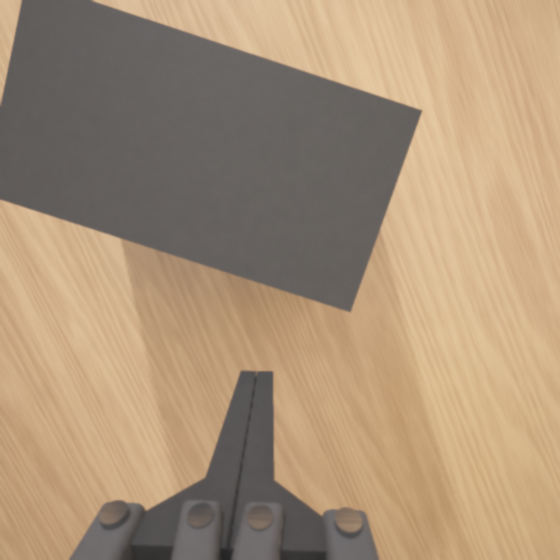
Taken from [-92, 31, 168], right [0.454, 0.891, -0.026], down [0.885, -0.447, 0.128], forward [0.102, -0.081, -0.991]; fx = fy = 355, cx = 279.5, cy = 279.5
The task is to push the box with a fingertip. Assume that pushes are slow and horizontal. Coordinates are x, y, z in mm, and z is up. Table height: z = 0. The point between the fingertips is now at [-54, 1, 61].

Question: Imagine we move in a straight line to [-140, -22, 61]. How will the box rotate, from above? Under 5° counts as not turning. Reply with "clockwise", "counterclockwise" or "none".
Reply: clockwise

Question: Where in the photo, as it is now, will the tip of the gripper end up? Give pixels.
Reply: [56, 171]

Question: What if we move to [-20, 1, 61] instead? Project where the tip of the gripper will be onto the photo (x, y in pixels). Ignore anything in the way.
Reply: [306, 478]

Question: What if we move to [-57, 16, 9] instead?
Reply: [293, 319]
